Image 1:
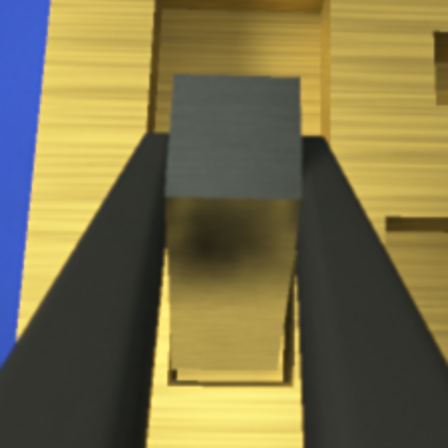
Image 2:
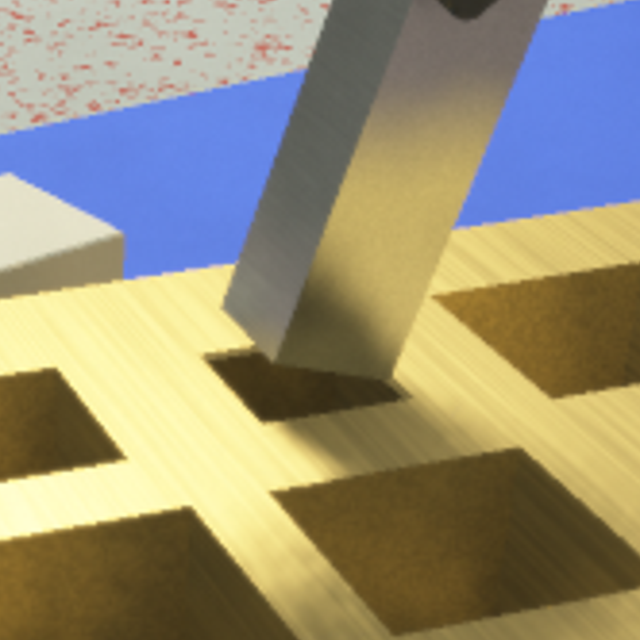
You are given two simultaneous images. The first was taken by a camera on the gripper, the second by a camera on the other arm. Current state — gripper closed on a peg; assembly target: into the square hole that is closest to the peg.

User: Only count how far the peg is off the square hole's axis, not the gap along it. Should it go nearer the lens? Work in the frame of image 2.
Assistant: Yes
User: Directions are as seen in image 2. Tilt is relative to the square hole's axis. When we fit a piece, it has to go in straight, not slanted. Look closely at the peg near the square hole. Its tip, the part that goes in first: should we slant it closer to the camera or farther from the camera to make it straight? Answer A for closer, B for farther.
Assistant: B
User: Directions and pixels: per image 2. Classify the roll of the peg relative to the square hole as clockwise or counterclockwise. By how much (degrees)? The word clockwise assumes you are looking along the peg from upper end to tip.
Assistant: 0.0°
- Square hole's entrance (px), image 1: [232, 317]
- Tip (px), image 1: [226, 315]
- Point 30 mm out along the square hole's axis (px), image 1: [234, 309]
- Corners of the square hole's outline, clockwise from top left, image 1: [178, 254], [291, 256], [289, 382], [171, 381]
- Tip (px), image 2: [303, 343]
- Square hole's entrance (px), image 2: [304, 375]
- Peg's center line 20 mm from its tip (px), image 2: [364, 187]
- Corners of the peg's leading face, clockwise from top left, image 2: [220, 307], [332, 325], [389, 380], [273, 363]
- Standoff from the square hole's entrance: 3.8 mm
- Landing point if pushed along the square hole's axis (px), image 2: [301, 372]
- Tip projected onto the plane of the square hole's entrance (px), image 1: [226, 316]
